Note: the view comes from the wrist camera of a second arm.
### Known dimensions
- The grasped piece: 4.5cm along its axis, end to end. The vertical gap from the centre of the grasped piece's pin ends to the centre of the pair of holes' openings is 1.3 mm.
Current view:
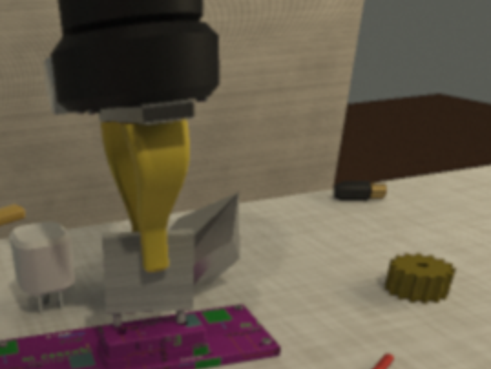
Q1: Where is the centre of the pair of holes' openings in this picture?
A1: (152, 327)
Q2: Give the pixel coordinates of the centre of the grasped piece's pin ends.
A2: (149, 323)
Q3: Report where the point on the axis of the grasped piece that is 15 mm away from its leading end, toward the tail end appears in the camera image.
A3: (148, 294)
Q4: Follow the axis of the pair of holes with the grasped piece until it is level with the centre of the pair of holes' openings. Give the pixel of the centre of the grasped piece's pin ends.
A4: (149, 326)
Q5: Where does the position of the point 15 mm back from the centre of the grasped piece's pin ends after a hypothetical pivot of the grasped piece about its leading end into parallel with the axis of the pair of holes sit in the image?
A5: (148, 296)
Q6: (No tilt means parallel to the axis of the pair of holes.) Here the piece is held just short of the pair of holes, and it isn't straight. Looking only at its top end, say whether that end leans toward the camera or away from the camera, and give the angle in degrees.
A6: Away from the camera, 8°
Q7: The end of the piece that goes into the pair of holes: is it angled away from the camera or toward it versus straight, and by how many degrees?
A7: Toward the camera, 8°
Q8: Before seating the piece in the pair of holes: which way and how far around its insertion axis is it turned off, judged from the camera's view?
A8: clockwise 10°
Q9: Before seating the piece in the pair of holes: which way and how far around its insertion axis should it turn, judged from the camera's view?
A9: counterclockwise 10°
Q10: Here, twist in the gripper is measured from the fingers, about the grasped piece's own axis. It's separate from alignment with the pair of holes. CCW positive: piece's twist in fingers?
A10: -10°
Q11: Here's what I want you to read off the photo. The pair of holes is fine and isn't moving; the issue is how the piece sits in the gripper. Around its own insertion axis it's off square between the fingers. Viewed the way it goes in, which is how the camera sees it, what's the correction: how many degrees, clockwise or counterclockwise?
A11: 10 degrees counterclockwise
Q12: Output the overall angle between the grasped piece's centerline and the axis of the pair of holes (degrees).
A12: 8
